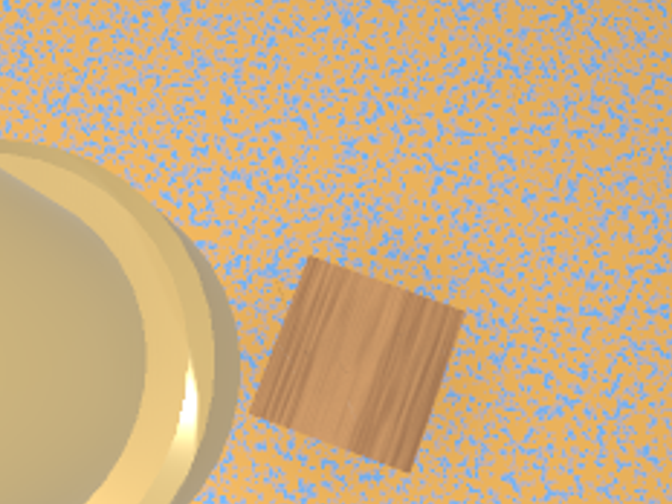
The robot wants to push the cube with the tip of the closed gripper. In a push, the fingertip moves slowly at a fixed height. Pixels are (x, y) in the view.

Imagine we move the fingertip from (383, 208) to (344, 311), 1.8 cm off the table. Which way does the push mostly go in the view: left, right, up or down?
down

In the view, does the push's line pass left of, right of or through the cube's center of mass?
Left of it

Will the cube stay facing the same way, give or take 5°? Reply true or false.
false
